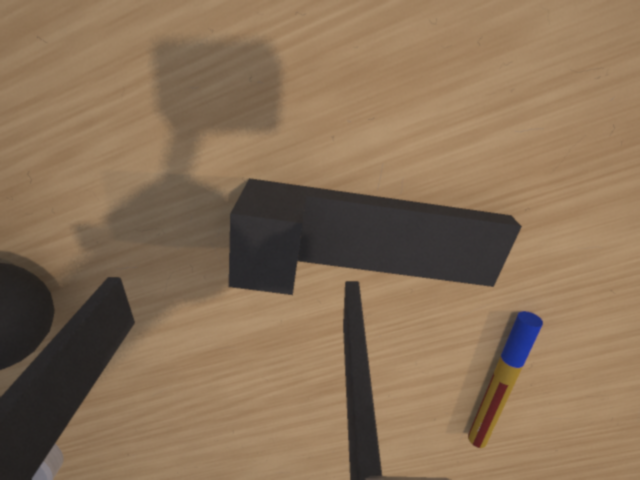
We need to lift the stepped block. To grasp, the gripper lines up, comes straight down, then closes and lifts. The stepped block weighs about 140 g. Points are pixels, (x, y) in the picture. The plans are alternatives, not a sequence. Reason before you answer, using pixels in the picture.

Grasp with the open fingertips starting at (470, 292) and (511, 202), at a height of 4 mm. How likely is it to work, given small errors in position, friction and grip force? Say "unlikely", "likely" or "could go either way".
Way in: clear.
The fingers overlap it by 11 mm from their tips.
Width at the pads: 44 mm
Once gripped, the pads press on it head-on.
Weight: about 140 g
Center of mass: (343, 236), 96 mm horizontally from the middle of where it's gripped
The pads can hold that.
Answer: likely

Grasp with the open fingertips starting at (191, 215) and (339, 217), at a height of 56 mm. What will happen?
Way in: clear.
Between the pads: nothing. They close 7 mm short of it.
Answer: The fingers miss it, and close on air.

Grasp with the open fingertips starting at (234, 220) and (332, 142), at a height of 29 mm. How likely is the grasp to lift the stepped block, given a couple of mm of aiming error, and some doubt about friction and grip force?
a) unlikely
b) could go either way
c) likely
Way in: a finger hits the stepped block at (229, 249).
Answer: a

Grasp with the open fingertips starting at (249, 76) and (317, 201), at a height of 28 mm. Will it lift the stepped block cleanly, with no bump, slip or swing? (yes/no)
Way in: a finger hits the stepped block at (301, 227).
Answer: no

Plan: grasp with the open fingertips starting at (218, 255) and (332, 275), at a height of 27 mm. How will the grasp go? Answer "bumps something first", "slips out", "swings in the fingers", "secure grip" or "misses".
Way in: clear.
The fingers overlap it by 21 mm from their tips.
Width at the pads: 35 mm
Once gripped, the pads press on it head-on.
Weight: about 140 g
Center of mass: (343, 236), 47 mm horizontally from the middle of where it's gripped
The pads can hold that.
Answer: secure grip

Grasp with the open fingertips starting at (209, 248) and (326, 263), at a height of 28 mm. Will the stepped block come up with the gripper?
Way in: clear.
The fingers overlap it by 21 mm from their tips.
Width at the pads: 34 mm
Once gripped, the pads press on it head-on.
Weight: about 140 g
Center of mass: (343, 236), 45 mm horizontally from the middle of where it's gripped
The pads can hold that.
Answer: Yes.
